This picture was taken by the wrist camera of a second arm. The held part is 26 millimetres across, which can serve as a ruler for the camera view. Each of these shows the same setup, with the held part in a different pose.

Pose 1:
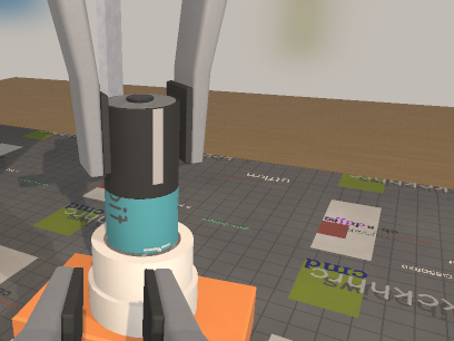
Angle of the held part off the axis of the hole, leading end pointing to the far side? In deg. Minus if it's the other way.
0
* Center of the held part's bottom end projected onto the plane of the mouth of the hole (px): [142, 236]
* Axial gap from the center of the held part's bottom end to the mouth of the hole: 0.02 cm

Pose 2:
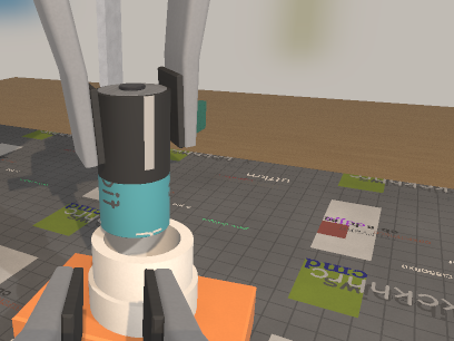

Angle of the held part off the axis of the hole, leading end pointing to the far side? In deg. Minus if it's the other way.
0
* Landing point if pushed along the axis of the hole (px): [135, 229]
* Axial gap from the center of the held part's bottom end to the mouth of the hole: 0.30 cm

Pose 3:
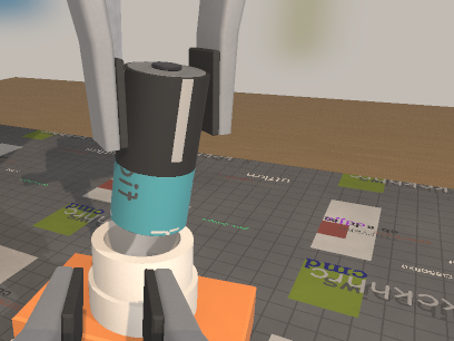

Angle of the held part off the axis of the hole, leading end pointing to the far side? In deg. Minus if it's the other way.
2
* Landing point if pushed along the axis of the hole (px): [148, 248]
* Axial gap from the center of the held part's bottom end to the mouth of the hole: 1.18 cm

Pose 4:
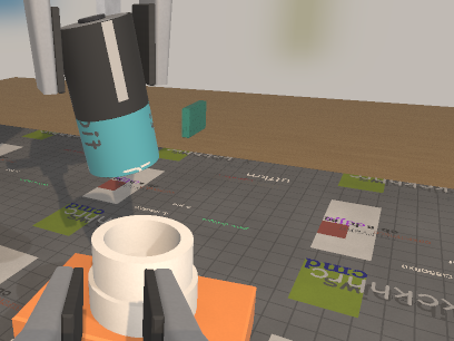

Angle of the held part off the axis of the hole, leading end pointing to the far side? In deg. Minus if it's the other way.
2
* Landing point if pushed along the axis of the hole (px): [126, 226]
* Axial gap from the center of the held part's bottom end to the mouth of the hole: 2.58 cm

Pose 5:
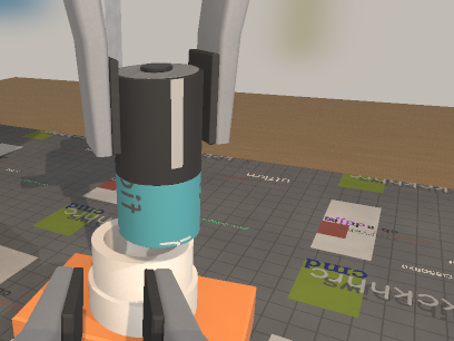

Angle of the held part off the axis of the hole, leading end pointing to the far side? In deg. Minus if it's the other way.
2
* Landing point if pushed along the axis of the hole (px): [158, 260]
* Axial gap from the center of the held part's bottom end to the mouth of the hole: 1.22 cm

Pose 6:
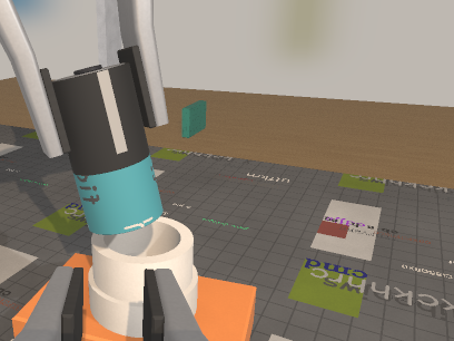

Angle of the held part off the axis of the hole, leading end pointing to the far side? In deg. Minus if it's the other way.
-5
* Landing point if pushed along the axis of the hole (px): [126, 248]
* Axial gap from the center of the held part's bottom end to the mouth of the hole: 1.16 cm

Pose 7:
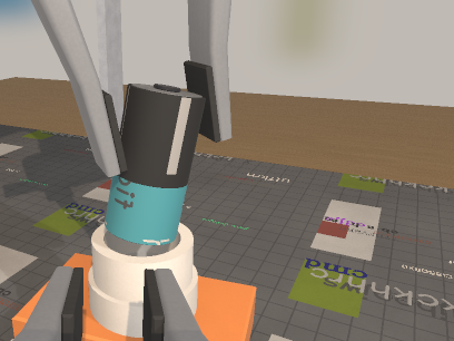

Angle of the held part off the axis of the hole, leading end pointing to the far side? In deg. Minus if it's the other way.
-5
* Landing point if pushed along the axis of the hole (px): [140, 240]
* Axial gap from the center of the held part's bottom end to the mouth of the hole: 0.40 cm
